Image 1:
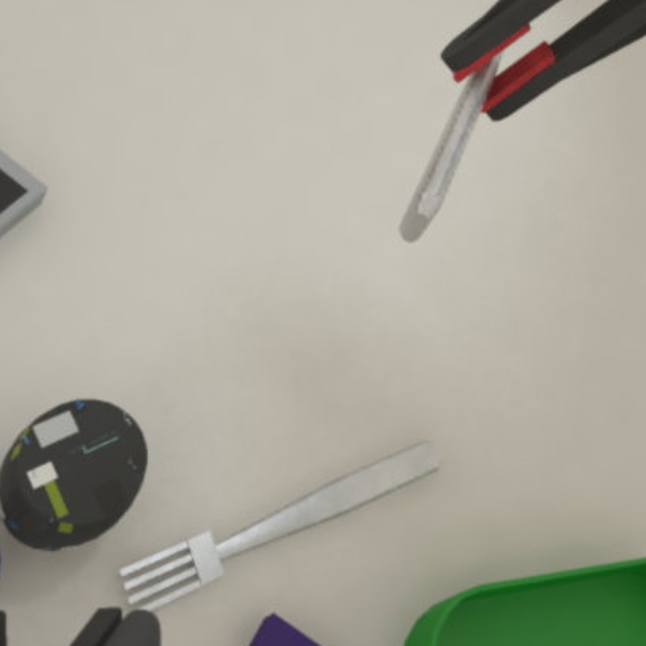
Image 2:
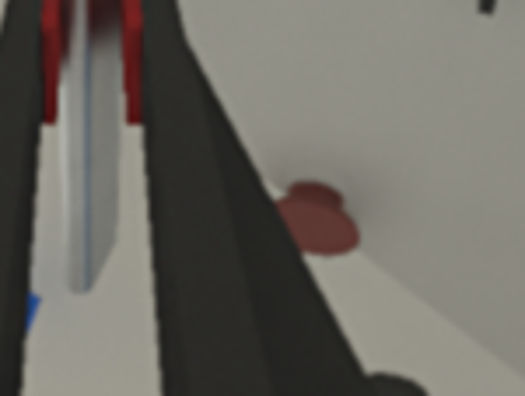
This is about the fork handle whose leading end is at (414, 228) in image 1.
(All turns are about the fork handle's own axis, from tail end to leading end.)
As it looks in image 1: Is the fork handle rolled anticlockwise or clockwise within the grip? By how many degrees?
24.2 degrees anticlockwise
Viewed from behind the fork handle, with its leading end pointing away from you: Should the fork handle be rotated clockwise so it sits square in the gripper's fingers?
No
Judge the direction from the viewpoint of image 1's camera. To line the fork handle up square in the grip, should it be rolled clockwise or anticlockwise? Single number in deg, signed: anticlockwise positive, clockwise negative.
-24.2
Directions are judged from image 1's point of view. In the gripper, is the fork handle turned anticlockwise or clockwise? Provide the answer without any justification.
Anticlockwise
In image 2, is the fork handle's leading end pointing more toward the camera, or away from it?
Away
